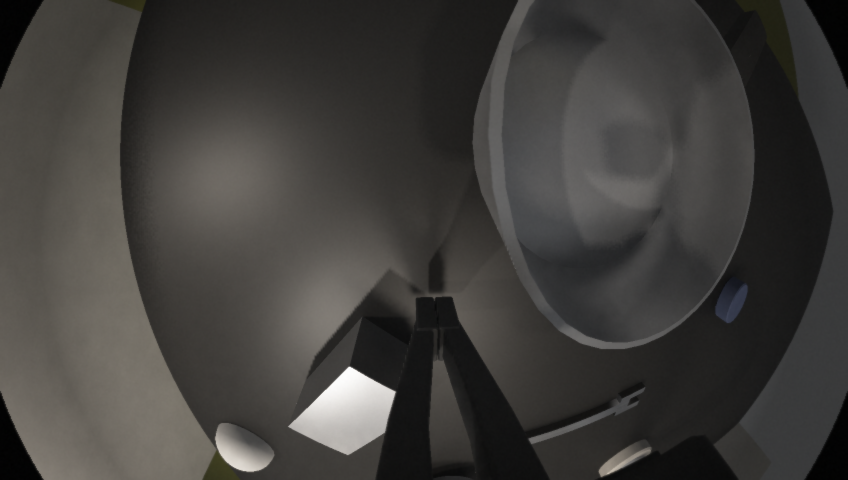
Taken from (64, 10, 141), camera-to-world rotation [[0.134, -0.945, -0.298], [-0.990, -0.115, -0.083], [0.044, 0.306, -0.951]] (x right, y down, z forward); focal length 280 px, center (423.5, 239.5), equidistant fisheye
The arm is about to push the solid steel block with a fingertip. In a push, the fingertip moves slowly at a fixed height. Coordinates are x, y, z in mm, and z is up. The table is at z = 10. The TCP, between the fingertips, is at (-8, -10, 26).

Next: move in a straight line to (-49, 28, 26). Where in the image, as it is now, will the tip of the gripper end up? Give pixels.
(355, 365)

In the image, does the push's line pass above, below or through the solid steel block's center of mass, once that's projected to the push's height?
Above it

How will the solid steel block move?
It slides, and turns counterclockwise by about 15° (seen from above).
